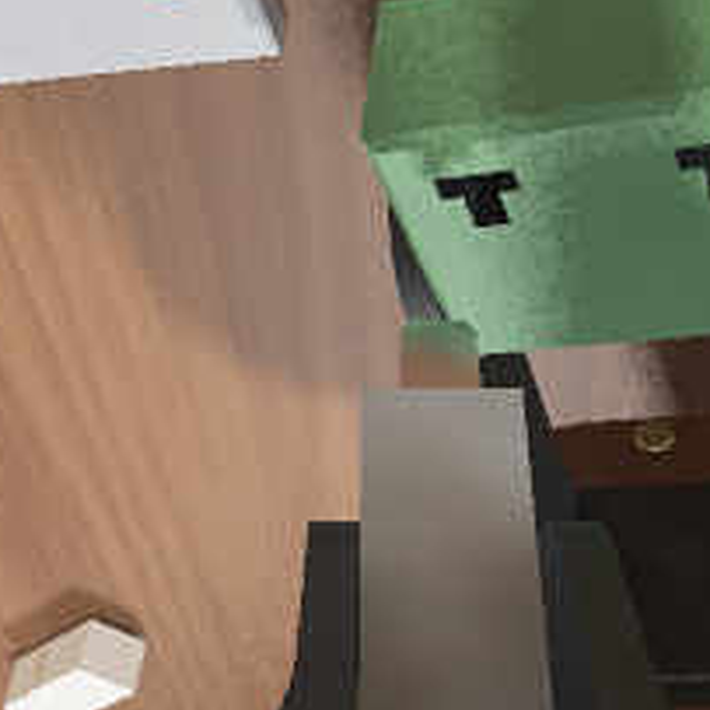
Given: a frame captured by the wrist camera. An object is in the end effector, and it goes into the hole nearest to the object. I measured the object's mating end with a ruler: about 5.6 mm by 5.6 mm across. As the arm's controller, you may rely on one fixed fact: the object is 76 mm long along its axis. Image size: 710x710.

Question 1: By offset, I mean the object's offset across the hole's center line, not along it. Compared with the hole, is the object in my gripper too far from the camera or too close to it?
It's too far from the camera.
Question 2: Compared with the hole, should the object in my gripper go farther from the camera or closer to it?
It should go closer to the camera.
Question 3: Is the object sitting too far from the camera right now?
Yes
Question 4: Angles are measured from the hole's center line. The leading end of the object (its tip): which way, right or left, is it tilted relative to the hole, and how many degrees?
Left, 6°
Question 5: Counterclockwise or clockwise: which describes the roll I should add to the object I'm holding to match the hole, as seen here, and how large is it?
Counterclockwise, 19°.
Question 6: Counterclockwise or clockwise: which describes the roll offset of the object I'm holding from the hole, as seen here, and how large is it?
Clockwise, 19°.
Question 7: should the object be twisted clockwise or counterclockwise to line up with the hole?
counterclockwise
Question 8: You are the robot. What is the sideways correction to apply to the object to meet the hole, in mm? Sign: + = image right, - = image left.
+2.9 mm
